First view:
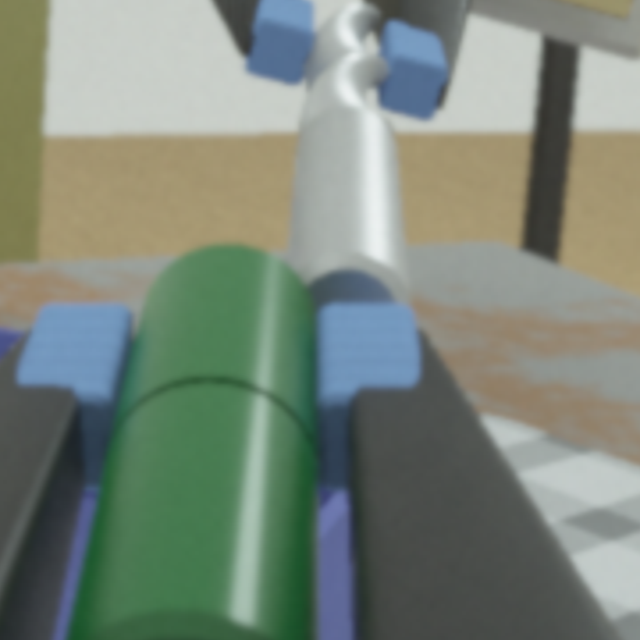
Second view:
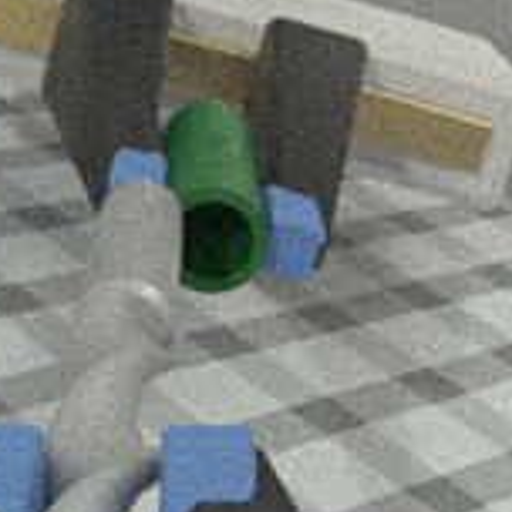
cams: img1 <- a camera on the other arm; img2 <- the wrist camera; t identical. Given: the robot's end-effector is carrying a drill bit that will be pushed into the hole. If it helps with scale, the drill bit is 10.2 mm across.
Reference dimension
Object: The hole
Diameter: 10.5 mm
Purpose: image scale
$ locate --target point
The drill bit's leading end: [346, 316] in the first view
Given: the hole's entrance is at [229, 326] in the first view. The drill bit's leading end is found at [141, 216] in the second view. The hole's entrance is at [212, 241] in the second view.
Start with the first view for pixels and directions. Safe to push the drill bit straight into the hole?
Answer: Not yet. Shift the drill bit 9 mm to the left and 1 mm further from the camera. Then slide it straight in.
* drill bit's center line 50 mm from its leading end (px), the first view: [346, 134]
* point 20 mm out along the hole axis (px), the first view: [238, 242]
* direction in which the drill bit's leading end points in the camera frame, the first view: [-0.02, 0.35, -0.94]
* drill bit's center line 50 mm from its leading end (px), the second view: [121, 349]
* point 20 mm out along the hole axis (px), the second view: [214, 290]
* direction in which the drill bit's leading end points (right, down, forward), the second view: [-0.01, -0.35, 0.94]
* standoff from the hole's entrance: 0 mm
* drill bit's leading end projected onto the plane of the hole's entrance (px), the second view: [142, 216]
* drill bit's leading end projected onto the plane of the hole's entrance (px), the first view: [346, 317]
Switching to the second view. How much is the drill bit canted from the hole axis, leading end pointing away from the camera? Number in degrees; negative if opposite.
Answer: 1
